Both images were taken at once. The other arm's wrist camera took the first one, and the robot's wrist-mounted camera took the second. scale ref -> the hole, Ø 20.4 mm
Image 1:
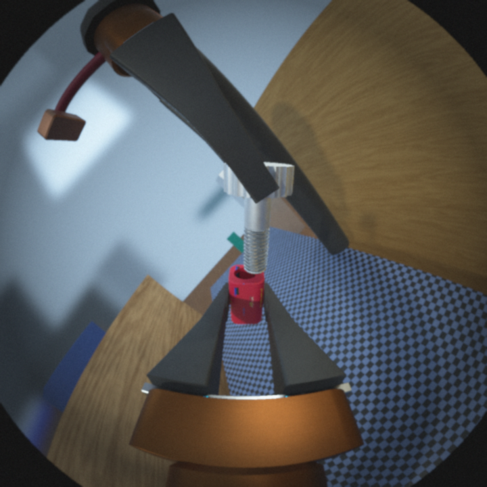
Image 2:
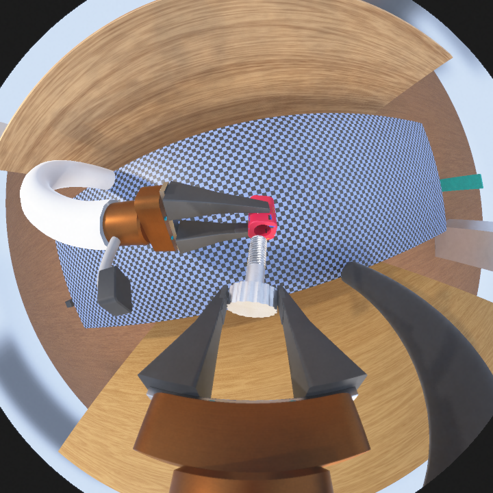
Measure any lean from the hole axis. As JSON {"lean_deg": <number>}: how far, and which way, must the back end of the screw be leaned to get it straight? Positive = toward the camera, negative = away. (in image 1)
{"lean_deg": -6}
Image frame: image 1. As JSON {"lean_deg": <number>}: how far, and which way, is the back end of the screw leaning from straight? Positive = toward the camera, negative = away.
{"lean_deg": 6}
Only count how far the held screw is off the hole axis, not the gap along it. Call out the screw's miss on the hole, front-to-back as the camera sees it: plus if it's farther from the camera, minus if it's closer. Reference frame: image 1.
-3.5 mm
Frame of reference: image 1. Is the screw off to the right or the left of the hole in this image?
The right
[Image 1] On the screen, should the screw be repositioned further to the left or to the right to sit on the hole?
It should be repositioned further to the left.
